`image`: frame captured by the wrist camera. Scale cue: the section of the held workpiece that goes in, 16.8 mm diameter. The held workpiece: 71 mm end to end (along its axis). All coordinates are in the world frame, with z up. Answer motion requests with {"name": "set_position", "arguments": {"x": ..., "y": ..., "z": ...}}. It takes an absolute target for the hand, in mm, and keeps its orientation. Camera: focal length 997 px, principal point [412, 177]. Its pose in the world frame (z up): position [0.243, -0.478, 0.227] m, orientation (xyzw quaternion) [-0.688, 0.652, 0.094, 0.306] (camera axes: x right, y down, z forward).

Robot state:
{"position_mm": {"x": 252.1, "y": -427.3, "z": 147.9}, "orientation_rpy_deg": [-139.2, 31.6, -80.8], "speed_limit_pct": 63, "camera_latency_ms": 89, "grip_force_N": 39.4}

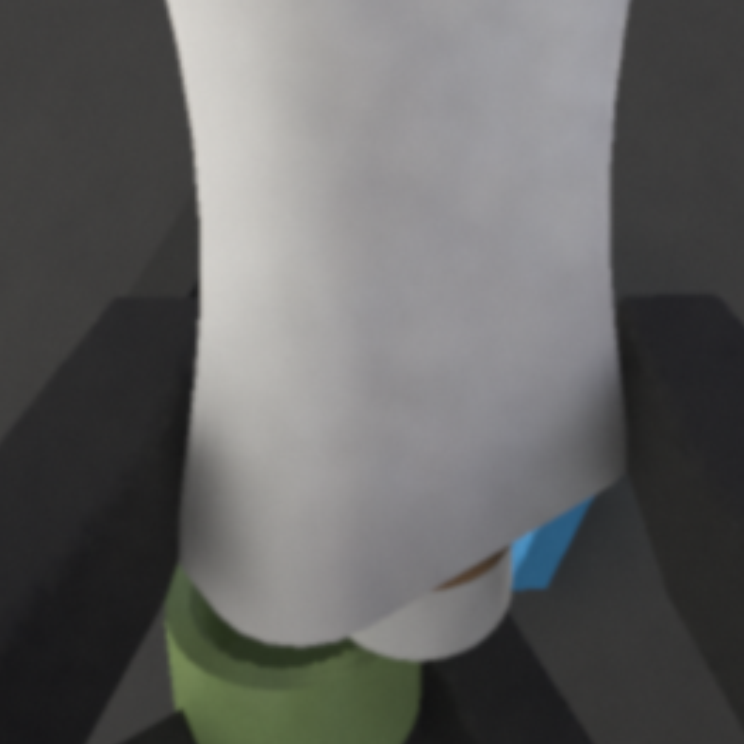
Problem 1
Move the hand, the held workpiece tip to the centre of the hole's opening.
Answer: {"name": "set_position", "arguments": {"x": 250.6, "y": -416.7, "z": 152.2}}
